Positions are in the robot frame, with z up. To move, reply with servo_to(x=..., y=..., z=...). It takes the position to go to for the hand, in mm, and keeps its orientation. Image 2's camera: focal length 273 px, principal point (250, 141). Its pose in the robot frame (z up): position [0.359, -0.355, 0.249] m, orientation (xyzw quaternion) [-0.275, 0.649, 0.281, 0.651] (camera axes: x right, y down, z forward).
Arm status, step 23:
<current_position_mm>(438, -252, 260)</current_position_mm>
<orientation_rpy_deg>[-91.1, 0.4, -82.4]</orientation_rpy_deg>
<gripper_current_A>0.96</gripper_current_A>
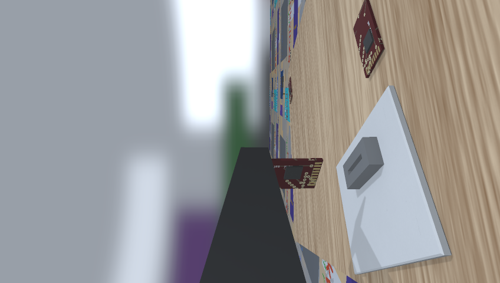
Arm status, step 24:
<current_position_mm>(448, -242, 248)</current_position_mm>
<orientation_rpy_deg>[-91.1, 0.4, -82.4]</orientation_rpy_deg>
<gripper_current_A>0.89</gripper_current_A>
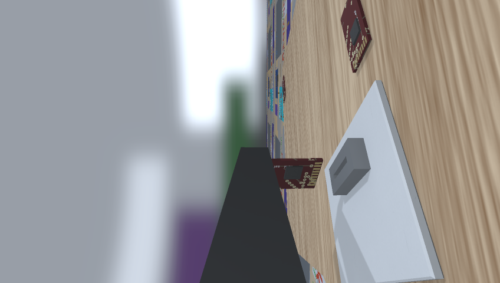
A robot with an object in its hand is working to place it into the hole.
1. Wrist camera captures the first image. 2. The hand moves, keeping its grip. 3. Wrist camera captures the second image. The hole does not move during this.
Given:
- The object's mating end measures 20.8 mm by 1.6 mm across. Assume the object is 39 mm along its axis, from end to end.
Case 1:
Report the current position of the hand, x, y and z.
(448, -242, 248)
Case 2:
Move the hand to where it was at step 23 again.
servo_to(x=438, y=-252, z=260)
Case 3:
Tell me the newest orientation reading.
[-91.1, 0.4, -82.4]
